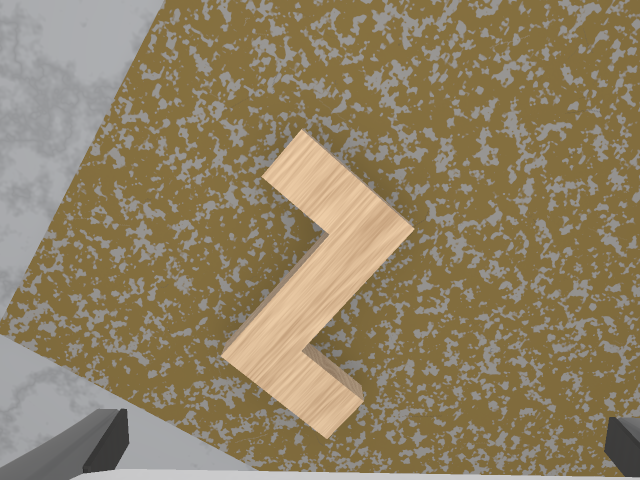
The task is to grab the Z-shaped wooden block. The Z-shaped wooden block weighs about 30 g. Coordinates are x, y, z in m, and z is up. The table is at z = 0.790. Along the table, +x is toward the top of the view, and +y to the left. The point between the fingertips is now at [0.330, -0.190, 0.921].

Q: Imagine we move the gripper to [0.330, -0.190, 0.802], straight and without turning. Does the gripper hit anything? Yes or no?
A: No
